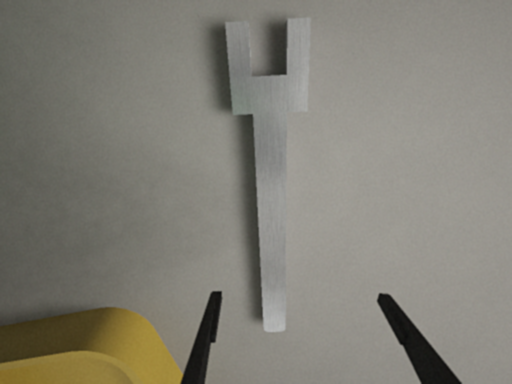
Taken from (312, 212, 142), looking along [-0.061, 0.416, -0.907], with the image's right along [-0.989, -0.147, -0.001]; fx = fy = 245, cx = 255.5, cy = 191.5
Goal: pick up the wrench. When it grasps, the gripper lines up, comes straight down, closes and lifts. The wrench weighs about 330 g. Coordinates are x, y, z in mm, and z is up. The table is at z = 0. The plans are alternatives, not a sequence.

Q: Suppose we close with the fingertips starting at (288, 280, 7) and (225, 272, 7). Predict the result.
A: A finger hits the wrench on the way in.

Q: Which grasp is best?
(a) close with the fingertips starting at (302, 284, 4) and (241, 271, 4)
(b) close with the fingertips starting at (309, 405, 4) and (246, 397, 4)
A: (a)

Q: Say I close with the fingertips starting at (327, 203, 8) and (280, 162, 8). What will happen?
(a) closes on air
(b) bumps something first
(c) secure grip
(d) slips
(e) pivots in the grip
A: b
